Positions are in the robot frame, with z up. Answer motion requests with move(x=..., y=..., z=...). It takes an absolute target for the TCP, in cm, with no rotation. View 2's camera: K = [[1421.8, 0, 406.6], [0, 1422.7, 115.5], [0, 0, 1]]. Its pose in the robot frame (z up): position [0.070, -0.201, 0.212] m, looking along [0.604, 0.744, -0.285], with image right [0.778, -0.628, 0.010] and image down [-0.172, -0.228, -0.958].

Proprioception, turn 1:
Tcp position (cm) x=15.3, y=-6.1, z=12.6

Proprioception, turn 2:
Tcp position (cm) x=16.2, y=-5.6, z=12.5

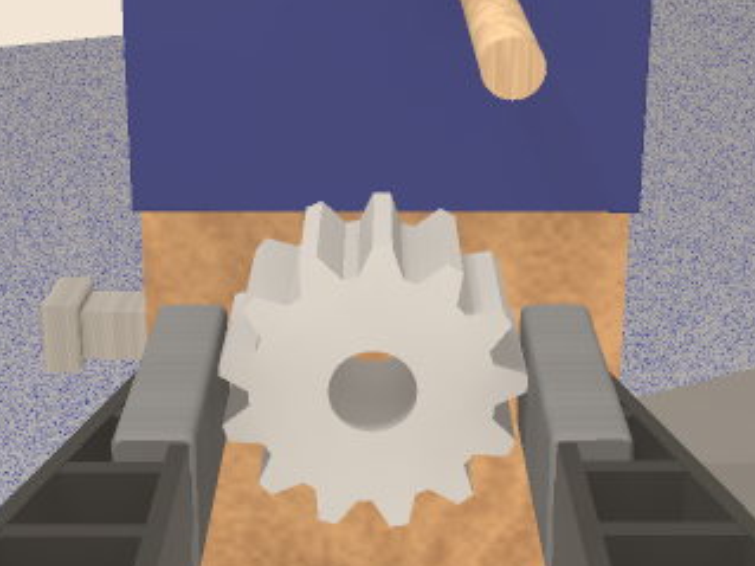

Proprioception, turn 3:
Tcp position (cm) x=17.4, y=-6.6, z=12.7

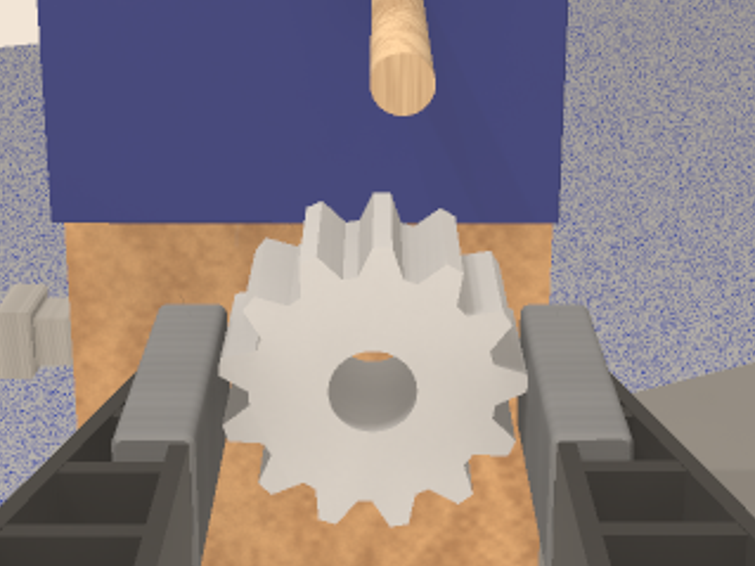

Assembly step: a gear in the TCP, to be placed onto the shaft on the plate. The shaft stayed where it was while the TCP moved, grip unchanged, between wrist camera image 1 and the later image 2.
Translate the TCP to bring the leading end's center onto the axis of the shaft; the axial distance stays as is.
move(x=17.7, y=-6.8, z=15.9)
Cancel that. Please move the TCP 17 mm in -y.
move(x=17.4, y=-8.3, z=12.7)
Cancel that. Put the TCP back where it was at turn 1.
move(x=15.3, y=-6.1, z=12.6)
